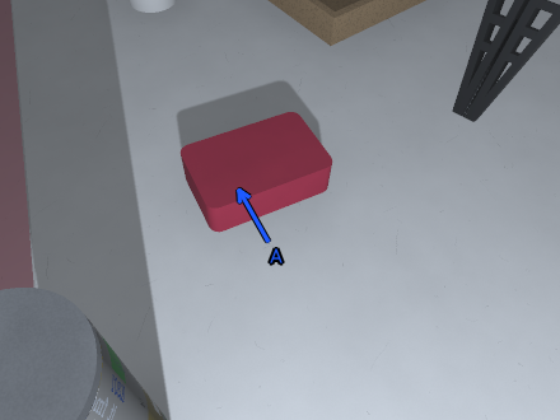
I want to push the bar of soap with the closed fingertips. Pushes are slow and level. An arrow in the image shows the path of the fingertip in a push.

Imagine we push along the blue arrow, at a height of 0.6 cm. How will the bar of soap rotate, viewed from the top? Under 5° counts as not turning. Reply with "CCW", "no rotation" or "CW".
CW
